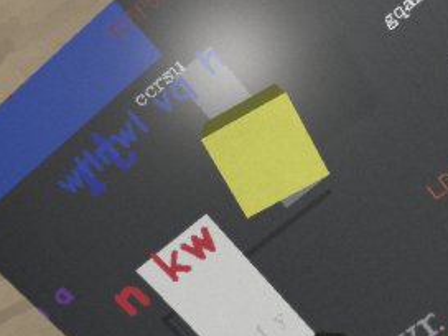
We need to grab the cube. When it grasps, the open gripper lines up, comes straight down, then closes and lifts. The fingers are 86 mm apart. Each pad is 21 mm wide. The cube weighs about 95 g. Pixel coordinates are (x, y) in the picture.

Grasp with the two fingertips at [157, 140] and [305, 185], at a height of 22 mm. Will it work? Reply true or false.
false
